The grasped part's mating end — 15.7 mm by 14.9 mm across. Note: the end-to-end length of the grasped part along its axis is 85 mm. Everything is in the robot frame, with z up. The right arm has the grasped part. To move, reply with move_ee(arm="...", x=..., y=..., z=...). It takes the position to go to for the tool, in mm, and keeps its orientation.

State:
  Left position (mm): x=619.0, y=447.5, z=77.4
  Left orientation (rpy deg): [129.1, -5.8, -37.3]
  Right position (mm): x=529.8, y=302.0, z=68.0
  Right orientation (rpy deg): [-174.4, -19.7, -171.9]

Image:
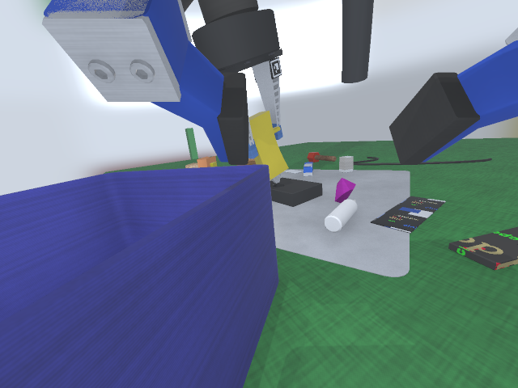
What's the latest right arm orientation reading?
[-174.4, -19.7, -171.9]
